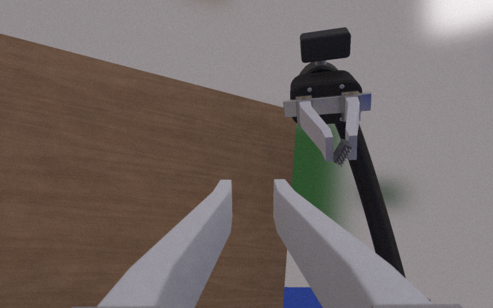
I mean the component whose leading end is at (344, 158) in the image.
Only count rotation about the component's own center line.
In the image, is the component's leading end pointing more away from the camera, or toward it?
toward
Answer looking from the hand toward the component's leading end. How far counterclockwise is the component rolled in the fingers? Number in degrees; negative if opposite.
29
